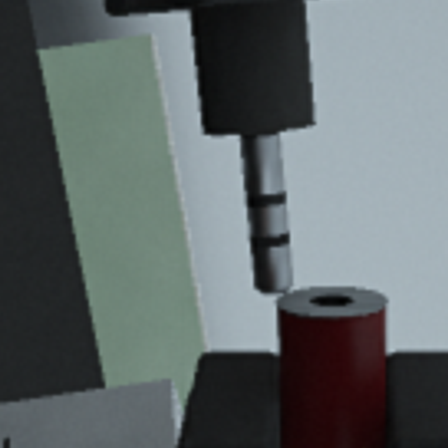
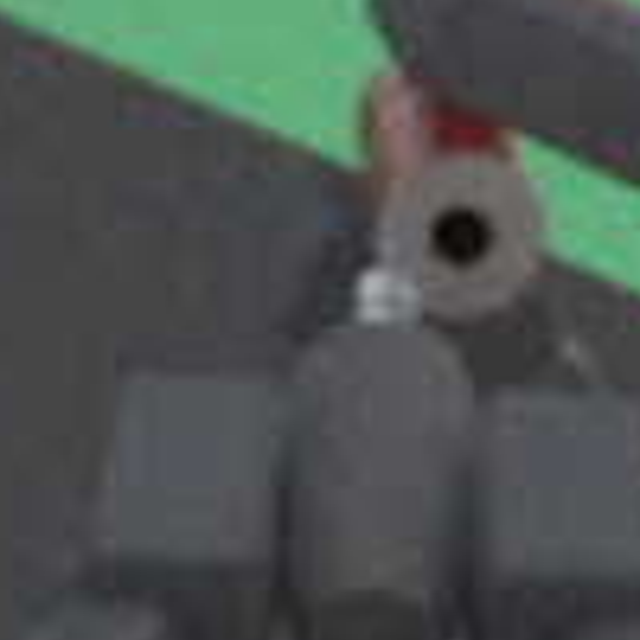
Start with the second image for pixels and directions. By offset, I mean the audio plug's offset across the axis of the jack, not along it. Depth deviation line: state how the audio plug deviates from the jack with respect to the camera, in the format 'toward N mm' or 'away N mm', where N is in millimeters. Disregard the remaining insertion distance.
away 2 mm

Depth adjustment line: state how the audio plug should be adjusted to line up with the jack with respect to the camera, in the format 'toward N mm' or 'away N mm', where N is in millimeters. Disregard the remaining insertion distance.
toward 2 mm

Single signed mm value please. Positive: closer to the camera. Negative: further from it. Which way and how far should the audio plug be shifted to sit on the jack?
2

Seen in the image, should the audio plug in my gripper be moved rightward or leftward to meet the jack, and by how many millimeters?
Rightward, 5 mm

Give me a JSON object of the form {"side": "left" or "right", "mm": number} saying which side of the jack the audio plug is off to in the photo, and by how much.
{"side": "left", "mm": 5}

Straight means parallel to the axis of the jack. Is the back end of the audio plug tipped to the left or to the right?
left
